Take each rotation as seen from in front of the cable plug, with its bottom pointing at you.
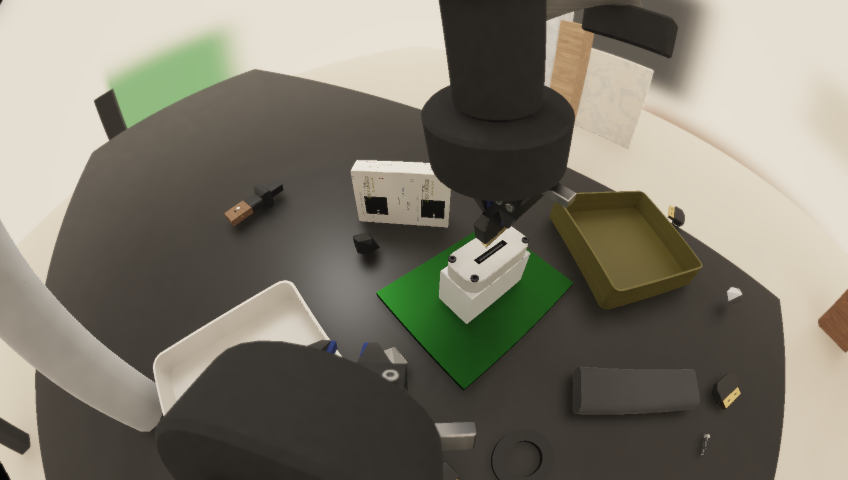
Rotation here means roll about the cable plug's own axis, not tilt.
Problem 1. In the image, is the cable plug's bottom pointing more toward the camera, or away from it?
Away
